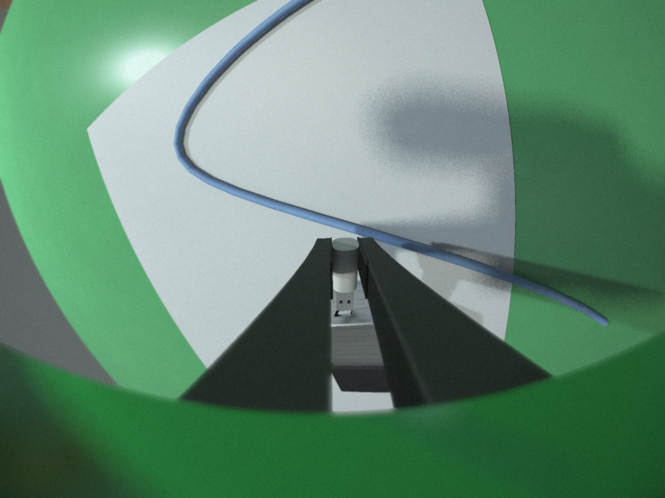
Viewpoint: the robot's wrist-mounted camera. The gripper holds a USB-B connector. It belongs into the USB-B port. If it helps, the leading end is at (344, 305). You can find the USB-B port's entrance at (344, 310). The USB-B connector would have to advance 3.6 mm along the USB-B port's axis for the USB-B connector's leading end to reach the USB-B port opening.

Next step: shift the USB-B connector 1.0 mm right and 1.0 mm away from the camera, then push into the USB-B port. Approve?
Not yet. That move goes the wrong way. Tilt the USB-B connector's rear end 16° left and 11° away from the camera, pivoting on its leading end. Turn it 17° clockwise, as seen from its rear end. Move the USB-B connector 1.0 mm left and 1.0 mm away from the camera. Then slide it straight in.

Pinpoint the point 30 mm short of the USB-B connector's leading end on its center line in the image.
(345, 251)

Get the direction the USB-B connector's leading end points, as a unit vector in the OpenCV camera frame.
[0.01, 0.84, 0.54]

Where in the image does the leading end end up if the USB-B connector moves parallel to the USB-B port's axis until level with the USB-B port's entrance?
(346, 311)

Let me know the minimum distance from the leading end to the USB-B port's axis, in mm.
1.4 mm
